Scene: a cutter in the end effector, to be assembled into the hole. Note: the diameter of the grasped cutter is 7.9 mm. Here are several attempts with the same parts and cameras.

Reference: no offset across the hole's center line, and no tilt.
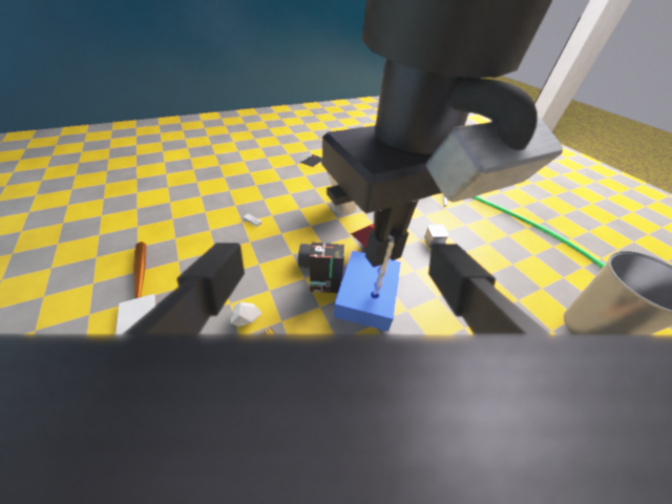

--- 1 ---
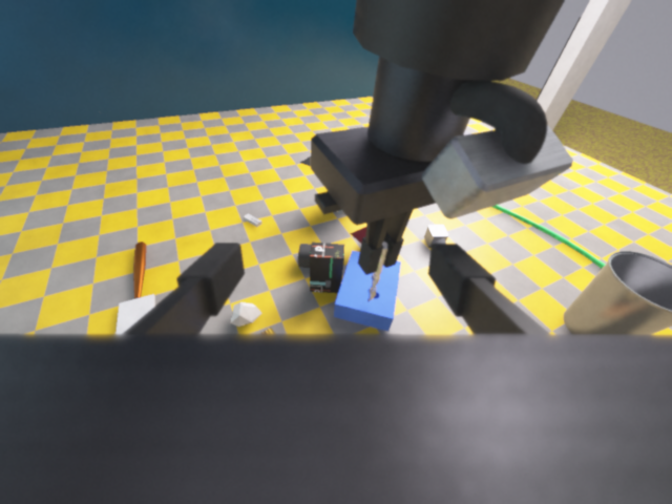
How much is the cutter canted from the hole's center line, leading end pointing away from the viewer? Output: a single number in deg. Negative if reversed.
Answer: 0.3
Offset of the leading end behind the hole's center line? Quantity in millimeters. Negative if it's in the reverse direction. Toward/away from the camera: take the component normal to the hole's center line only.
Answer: -13
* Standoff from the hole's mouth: 9 mm

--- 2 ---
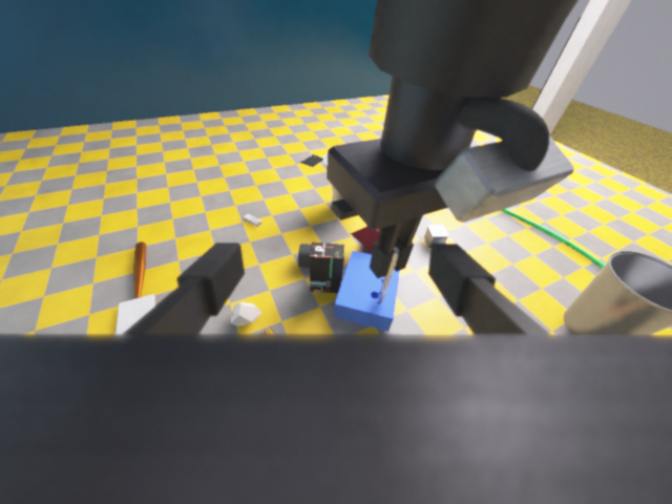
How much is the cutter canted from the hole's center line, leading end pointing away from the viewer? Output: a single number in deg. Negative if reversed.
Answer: 0.0
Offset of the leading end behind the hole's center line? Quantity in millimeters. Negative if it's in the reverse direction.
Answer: -6
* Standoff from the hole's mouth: 0 mm

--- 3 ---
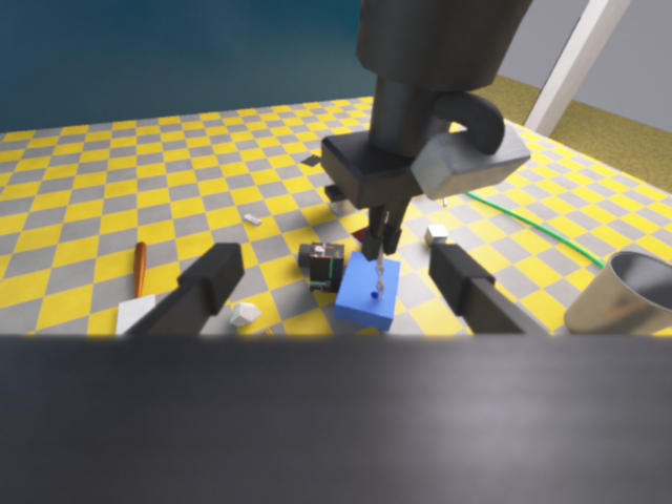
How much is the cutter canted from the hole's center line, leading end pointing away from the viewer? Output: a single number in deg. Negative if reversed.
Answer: -20.8
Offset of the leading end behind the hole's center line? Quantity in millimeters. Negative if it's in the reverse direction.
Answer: -3
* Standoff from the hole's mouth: 1 mm

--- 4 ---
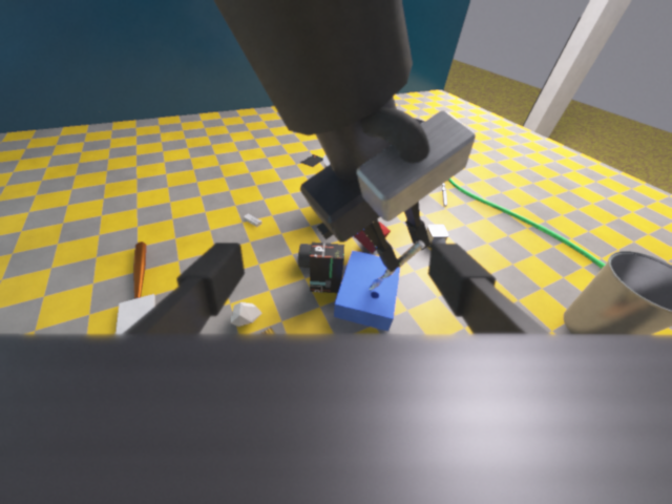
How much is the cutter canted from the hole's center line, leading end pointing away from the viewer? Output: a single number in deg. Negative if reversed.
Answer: -11.5
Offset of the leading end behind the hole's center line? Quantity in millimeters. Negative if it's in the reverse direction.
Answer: 6
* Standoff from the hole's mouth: 2 mm

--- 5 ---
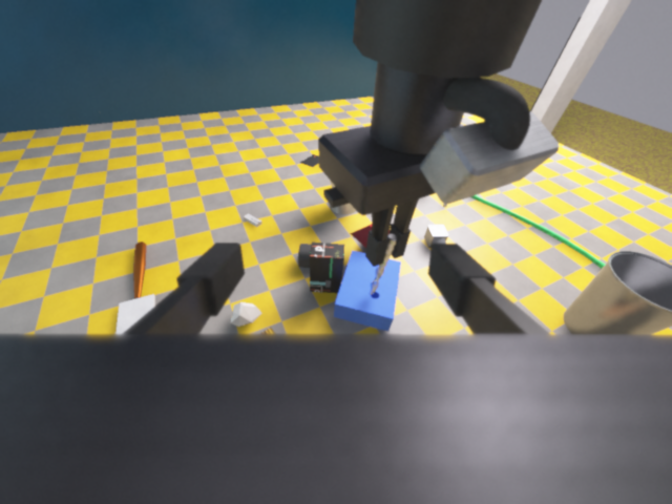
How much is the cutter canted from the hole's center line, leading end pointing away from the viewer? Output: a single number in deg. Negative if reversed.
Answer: -4.2
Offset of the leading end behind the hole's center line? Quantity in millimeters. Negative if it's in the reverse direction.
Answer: -3
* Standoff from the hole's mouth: 6 mm

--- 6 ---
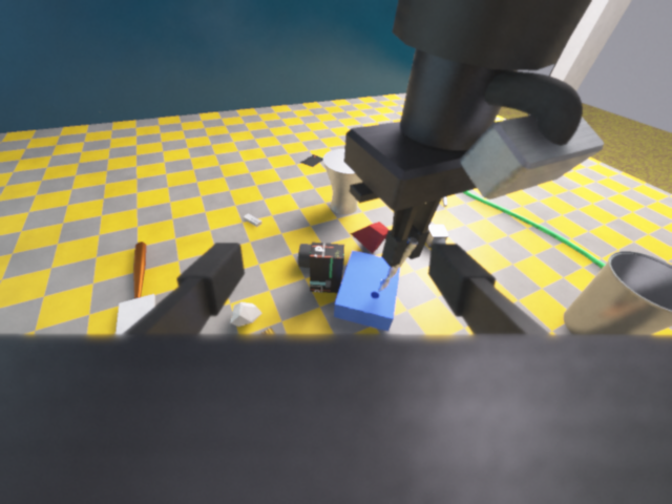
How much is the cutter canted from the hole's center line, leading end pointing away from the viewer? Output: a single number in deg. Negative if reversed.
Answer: 0.2
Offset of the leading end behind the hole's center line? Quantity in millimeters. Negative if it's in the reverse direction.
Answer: 2
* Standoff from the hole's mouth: 9 mm
